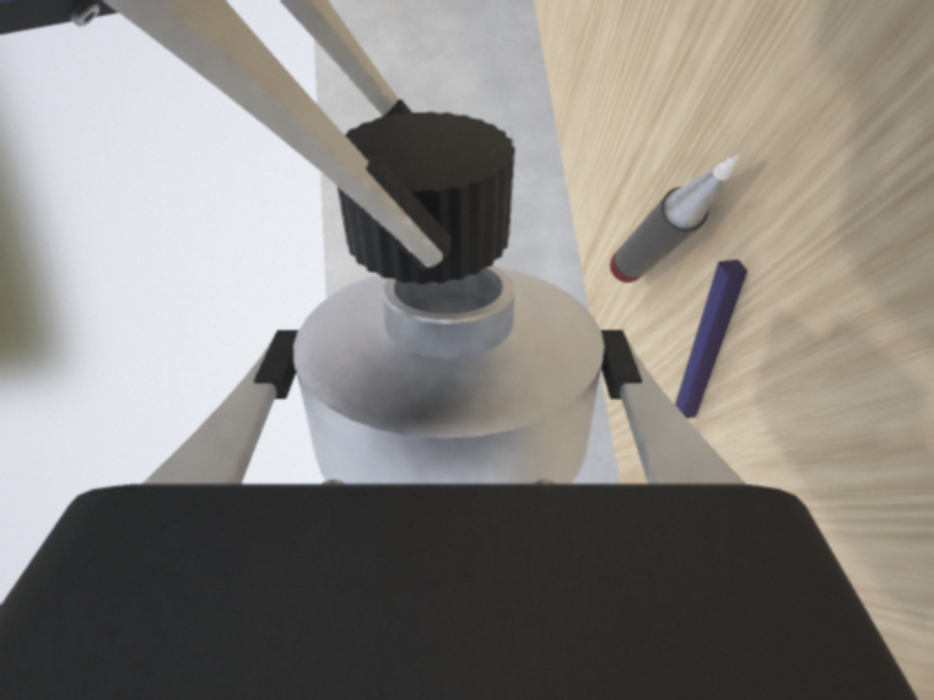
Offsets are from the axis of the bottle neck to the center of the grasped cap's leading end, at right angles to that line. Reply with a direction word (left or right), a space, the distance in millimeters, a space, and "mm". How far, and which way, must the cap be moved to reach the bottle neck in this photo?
right 4.5 mm
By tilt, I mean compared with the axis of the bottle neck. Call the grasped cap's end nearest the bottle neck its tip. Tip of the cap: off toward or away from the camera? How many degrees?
Away, 9°
